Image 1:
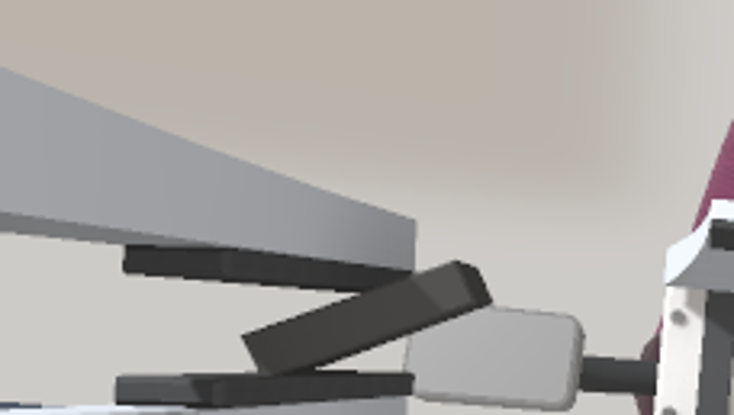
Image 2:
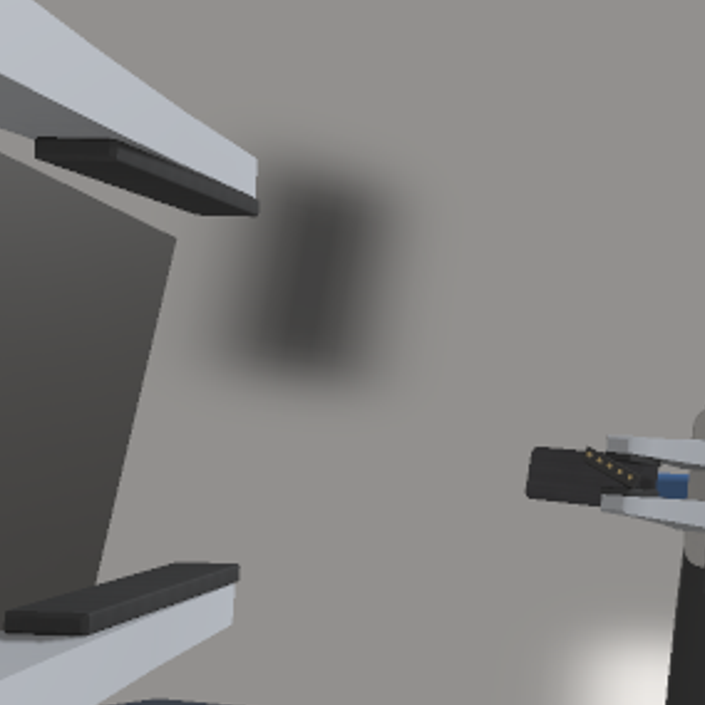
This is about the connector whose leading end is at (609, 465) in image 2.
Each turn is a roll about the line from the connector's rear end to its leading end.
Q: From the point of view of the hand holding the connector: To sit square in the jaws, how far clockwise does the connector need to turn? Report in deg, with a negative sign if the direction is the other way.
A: +25
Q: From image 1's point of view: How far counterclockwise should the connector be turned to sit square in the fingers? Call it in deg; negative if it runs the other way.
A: -25
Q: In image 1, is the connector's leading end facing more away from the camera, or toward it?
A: away
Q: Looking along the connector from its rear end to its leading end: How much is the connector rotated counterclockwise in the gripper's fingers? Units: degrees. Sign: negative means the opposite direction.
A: +25
